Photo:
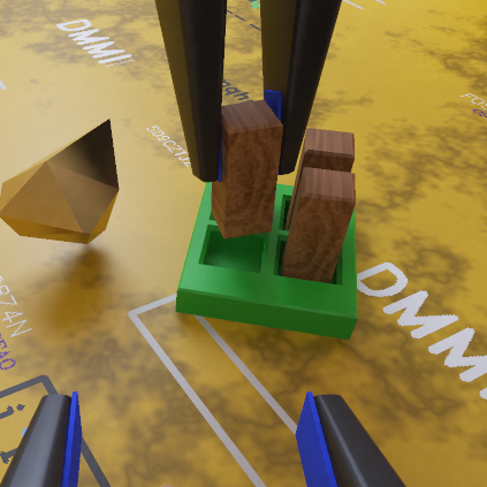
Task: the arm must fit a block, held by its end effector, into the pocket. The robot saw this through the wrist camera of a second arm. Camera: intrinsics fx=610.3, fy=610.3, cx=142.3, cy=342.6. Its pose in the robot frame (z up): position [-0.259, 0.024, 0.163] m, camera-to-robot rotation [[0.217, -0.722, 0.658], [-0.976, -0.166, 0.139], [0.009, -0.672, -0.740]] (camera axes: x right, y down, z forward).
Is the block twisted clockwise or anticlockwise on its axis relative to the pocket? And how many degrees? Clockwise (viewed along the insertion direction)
anticlockwise, 23°
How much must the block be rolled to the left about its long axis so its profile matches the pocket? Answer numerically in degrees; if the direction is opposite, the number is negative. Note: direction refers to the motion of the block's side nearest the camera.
23
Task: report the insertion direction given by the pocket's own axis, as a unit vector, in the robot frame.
[0.00, 0.00, -1.00]
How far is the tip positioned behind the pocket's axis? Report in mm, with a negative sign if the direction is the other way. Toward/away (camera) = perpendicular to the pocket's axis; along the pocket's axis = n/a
0
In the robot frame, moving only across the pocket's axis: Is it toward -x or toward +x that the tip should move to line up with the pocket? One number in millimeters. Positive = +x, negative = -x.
0
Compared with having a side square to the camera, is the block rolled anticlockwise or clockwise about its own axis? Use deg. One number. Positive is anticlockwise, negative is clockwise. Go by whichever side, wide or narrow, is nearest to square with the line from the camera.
19
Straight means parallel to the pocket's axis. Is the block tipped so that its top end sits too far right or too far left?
left
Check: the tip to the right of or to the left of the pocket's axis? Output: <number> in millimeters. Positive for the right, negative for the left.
1
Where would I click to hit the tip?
[240, 223]
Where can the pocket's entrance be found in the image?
[235, 248]
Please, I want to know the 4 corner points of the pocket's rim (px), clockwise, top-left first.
[211, 227], [265, 234], [260, 270], [203, 261]
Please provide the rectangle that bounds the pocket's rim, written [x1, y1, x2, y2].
[203, 227, 265, 270]
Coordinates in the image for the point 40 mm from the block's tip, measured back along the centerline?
[247, 123]
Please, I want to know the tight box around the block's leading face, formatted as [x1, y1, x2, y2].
[214, 207, 267, 239]
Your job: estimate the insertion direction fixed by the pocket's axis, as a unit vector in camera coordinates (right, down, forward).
[-0.01, 0.67, 0.74]
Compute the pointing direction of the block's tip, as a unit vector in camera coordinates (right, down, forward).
[0.06, 0.68, 0.73]
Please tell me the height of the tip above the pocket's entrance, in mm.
12 mm
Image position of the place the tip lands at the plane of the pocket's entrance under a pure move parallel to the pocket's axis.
[236, 247]
